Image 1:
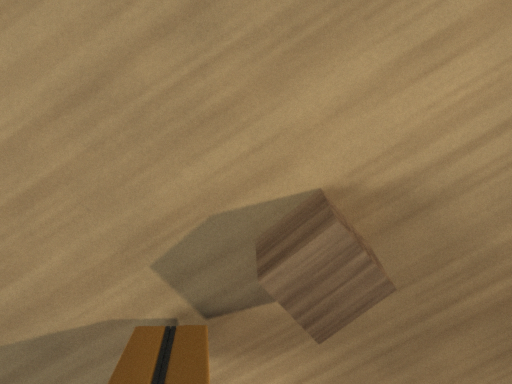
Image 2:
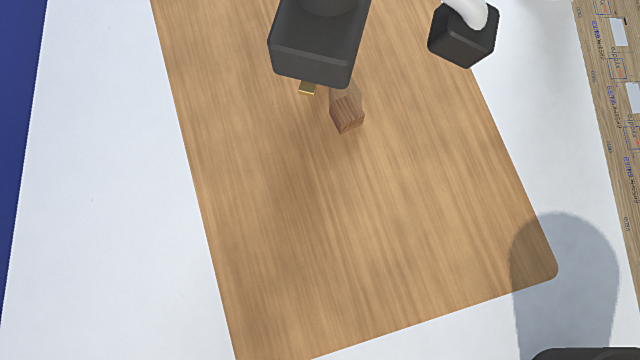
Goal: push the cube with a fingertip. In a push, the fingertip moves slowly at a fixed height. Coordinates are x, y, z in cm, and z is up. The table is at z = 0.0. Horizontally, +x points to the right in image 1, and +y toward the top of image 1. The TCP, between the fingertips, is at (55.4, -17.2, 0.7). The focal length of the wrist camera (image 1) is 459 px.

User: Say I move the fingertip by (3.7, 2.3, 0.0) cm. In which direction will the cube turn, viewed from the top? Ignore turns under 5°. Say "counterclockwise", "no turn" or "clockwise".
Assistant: counterclockwise
